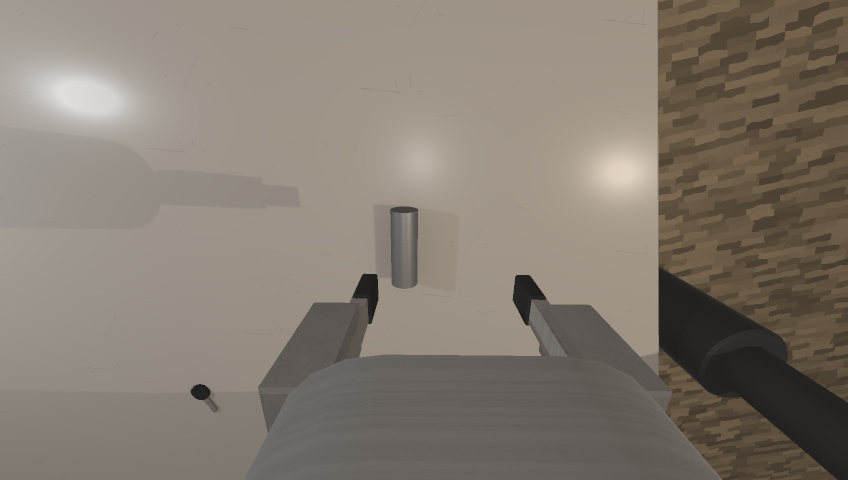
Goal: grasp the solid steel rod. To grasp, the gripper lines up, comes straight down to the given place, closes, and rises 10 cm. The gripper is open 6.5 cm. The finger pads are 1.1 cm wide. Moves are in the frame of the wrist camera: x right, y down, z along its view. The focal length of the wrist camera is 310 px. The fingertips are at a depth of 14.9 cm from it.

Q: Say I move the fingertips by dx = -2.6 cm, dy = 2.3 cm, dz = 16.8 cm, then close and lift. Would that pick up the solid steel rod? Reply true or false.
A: false

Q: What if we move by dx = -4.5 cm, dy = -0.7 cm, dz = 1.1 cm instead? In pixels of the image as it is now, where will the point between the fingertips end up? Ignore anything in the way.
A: (356, 270)

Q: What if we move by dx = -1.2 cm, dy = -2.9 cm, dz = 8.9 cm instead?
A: (422, 231)

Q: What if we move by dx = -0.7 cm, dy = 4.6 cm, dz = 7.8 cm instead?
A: (429, 333)

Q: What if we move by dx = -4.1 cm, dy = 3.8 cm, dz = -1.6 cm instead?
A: (353, 380)

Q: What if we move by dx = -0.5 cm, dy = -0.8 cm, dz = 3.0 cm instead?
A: (432, 265)

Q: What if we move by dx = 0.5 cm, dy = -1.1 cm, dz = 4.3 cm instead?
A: (448, 259)

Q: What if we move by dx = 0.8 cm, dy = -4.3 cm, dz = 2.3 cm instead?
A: (457, 203)

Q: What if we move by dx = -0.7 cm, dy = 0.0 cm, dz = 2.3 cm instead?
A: (429, 281)
